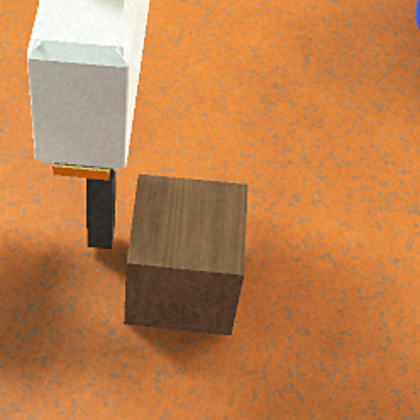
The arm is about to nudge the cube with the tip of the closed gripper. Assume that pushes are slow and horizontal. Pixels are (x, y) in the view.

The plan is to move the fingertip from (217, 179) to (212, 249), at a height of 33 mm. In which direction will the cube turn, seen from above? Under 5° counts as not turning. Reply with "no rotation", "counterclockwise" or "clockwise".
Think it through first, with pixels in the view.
In the view, it goes mostly down.
The center of mass is at (185, 255). Projected to the push's height, it's at (186, 246).
The push's line passes right of the center of mass.
Pushing down, right of the center of mass, turns it clockwise.
Answer: clockwise
